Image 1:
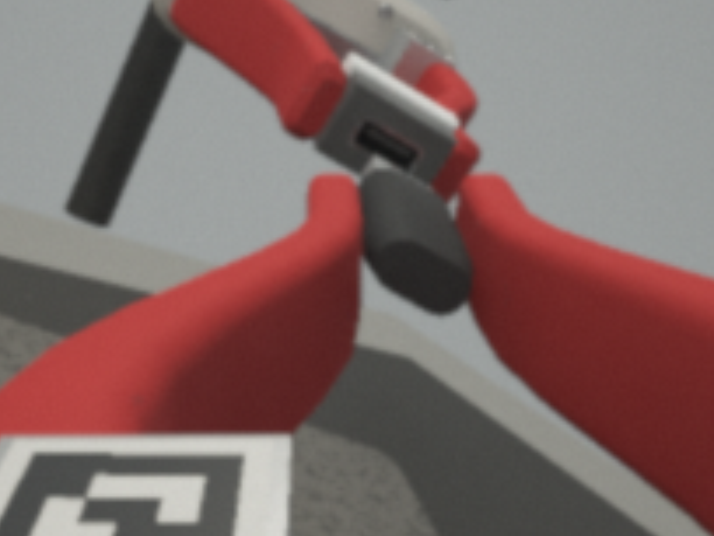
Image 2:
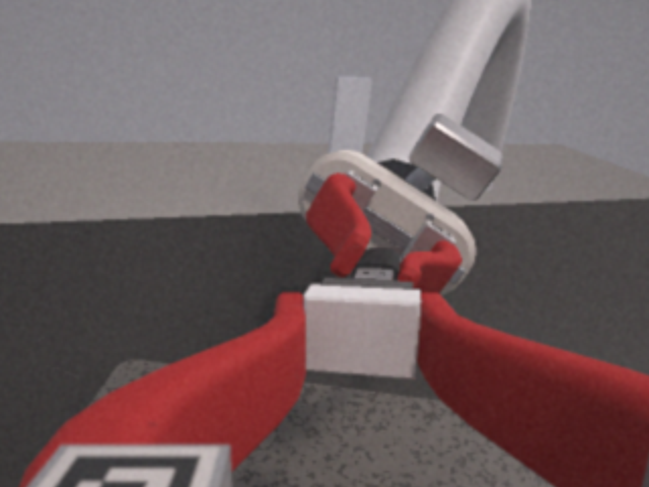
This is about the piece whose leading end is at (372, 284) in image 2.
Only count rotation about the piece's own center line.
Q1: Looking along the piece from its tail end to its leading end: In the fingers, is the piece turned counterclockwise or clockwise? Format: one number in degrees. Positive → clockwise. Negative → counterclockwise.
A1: +31
